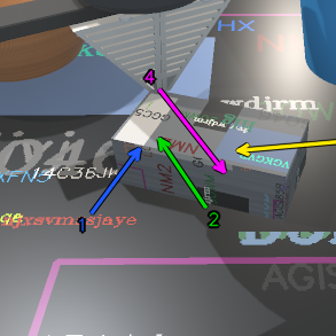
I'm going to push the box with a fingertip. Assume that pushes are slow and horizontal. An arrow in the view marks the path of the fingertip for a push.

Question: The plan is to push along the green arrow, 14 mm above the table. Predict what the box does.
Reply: It slides, and turns clockwise by about 25° (seen from above).
